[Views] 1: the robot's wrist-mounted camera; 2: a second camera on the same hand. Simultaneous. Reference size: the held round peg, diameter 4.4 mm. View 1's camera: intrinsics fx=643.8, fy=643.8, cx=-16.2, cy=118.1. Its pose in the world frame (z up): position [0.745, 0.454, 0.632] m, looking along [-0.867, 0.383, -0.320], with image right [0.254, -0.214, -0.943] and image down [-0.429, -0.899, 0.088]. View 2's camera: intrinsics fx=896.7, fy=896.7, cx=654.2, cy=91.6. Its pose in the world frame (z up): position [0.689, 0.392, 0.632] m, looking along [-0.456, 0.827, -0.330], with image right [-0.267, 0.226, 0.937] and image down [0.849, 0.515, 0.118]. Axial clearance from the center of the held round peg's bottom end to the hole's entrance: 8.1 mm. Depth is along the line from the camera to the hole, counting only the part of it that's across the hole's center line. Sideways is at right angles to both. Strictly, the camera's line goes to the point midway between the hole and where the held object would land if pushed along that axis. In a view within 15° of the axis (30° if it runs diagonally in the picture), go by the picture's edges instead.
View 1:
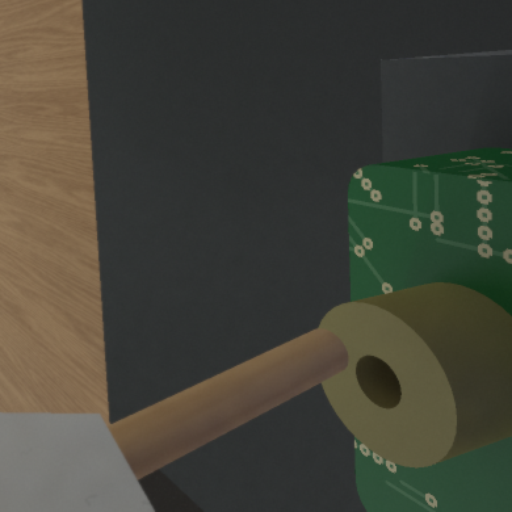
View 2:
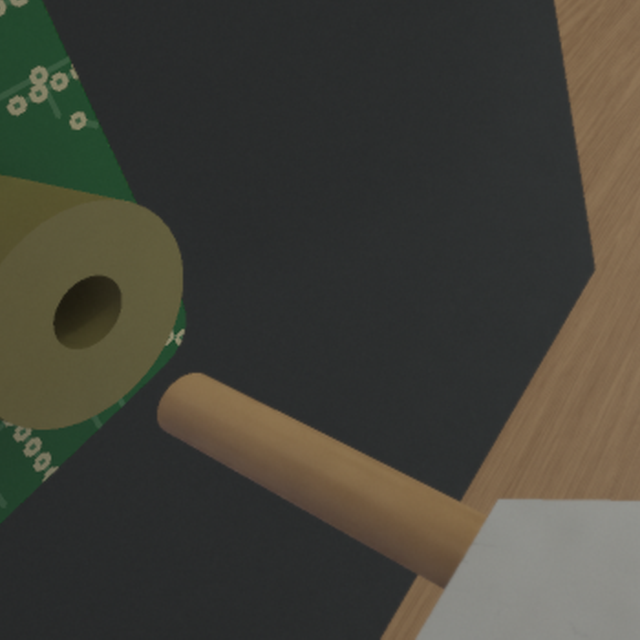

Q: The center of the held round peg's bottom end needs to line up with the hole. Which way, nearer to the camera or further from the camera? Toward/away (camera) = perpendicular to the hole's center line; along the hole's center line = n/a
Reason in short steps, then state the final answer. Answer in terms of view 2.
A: View 2: tip at (186, 402), hole at (89, 312)
View 1: tip at (327, 350), hole at (377, 381)
Let g be the gap along the axis, d the offset away from view 2's camera, and s the offset downward in view 2
s ≈ 4.0 mm
In view 2 it looks 8.5 mm out along the axis: 0.67 g + 0.74 d - 0.03 s = 8.5
In view 1 it looks -3.9 mm across the axis (down is positive): -1.0 d + 0.07 s = -3.9
Solving: g = 8.2 mm, d = 4.2 mm
Final answer: Nearer
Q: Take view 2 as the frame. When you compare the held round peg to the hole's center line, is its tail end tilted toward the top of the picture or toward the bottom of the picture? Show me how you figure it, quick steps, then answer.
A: Tip at (186, 402)
20 mm back along its center line: (382, 507)
If it were straight, that would be at (418, 473)
The difference has a component of 40.6 px toward the bottom of the picture
At about 17.48 px/mm, that's 40.6 / 17.48 = 2.3 mm
Its tail end leans asin(2.3 / 20) = 7° that way, so its tip points toward the top of the picture
Final answer: Down
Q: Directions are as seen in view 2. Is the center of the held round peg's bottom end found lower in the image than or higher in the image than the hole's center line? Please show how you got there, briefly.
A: Tip at (186, 402), hole at (89, 312)
Gap along the axis ≈ 8.1 mm
Pushed straight in, it lands at (104, 378)
Its miss has a component of 60.1 px toward the bottom of the picture
Scale that way ≈ 14.85 px/mm
Offset = 60.1 / 14.85 = 4.0 mm
Final answer: Lower
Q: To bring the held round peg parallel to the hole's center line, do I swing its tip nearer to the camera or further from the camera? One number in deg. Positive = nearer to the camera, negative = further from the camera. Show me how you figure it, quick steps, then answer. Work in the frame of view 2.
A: Tip at (186, 402)
20 mm back along its center line: (382, 507)
If it were straight, that would be at (418, 473)
The difference has a component of 19.4 px nearer to the camera
At about 7.65 px/mm, that's 19.4 / 7.65 = 2.5 mm
Its tail end leans asin(2.5 / 20) = 7° that way, so its tip points further from the camera
Final answer: +7
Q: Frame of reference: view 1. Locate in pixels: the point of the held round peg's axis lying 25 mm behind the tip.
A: (139, 443)
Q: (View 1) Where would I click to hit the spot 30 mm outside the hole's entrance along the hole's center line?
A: (135, 452)
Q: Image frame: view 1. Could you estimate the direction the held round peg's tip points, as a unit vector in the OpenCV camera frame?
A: [0.87, -0.14, 0.47]
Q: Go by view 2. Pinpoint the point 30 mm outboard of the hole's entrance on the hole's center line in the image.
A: (436, 406)
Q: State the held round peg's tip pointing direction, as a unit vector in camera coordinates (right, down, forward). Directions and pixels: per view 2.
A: [-0.86, -0.16, 0.48]
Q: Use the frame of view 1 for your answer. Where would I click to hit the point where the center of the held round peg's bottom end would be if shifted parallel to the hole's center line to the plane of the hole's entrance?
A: (387, 334)
